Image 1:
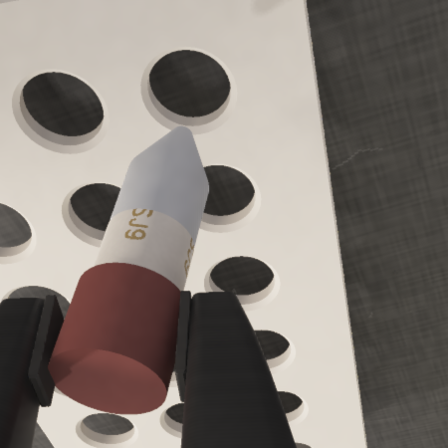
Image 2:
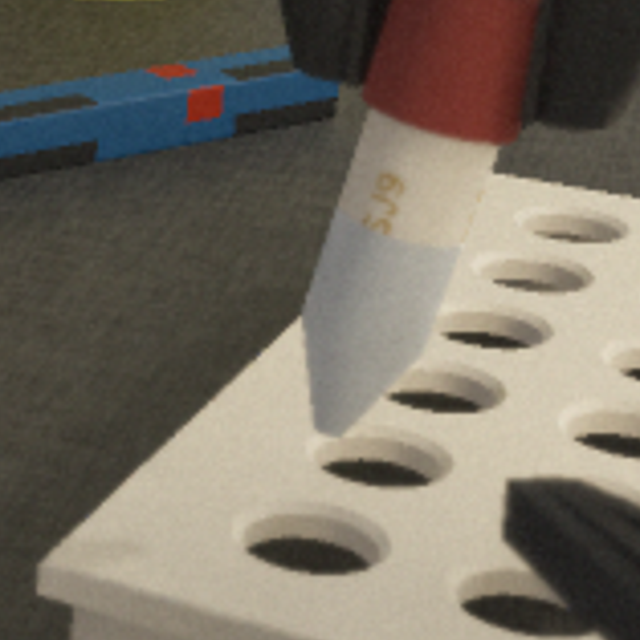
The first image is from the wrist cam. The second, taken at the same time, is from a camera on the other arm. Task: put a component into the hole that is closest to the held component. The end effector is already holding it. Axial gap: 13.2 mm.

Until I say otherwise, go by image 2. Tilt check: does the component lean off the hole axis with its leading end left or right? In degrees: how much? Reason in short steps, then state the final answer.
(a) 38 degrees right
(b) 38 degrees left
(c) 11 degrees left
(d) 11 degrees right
Leading end at (328, 430)
30 mm back along its center line: (418, 172)
If it were straight, that would be at (361, 165)
The difference has a component of 57.3 px right
At about 10.22 px/mm, that's 57.3 / 10.22 = 5.6 mm
Its back end leans asin(5.6 / 30) = 11° that way, so its leading end points left
Answer: c

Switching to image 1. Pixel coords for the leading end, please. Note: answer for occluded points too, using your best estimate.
(182, 133)

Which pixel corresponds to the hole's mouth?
(189, 92)

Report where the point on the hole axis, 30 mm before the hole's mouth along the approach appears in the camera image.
(179, 194)

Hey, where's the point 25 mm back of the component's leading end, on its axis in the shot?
(150, 242)

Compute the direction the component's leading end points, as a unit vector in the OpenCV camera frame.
[0.12, -0.82, 0.57]

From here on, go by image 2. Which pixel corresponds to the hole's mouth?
(311, 536)

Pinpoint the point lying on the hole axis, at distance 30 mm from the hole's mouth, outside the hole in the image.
(342, 284)

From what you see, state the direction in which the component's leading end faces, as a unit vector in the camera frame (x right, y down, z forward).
[-0.20, 0.88, 0.42]

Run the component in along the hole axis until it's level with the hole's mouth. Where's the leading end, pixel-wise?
(314, 537)

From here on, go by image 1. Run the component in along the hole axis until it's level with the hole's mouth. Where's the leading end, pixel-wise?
(186, 92)
